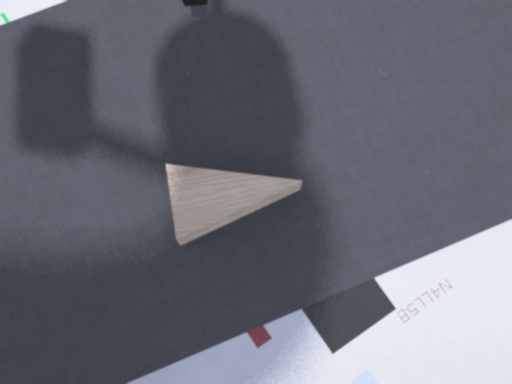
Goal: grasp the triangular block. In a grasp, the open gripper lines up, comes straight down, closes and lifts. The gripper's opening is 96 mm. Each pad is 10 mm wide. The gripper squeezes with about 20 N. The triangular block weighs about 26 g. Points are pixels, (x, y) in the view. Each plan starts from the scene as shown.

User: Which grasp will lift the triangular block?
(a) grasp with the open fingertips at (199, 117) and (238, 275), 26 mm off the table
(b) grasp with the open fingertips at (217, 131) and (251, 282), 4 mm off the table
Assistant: (b)

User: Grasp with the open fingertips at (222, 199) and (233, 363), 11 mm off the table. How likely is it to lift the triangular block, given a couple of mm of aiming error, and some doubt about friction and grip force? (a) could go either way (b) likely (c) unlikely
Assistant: c

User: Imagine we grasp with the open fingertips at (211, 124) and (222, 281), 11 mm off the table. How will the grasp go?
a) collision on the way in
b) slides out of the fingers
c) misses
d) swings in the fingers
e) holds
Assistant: e

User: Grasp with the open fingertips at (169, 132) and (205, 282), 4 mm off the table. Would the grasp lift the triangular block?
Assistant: Yes.

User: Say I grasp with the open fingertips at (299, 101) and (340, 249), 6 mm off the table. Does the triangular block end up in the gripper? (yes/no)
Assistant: no

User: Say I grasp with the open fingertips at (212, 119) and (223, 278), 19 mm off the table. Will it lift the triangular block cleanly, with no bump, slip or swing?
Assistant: Yes.

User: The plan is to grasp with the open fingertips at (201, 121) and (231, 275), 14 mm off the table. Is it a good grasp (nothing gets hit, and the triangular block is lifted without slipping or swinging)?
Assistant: Yes.

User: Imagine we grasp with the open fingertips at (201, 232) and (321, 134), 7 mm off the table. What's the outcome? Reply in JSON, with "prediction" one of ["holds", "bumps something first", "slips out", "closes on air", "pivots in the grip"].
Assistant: {"prediction": "bumps something first"}
